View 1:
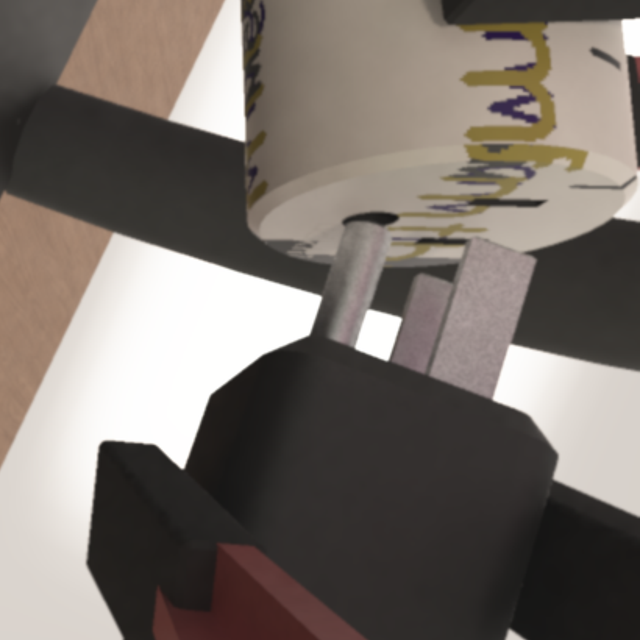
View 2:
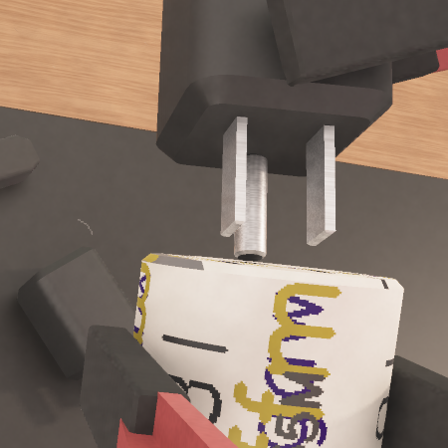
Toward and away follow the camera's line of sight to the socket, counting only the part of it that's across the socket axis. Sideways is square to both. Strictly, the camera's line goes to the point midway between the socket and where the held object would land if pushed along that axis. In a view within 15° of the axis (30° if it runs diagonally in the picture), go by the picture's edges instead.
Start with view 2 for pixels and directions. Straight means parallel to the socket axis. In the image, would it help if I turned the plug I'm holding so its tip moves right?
No

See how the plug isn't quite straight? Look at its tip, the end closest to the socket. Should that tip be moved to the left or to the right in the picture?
Left

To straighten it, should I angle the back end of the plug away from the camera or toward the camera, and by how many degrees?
Toward the camera, 19.3 degrees

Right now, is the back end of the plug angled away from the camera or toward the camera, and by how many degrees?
Away from the camera, 19.3 degrees

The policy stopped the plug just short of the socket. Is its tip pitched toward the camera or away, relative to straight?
Its tip is pitched toward the camera.
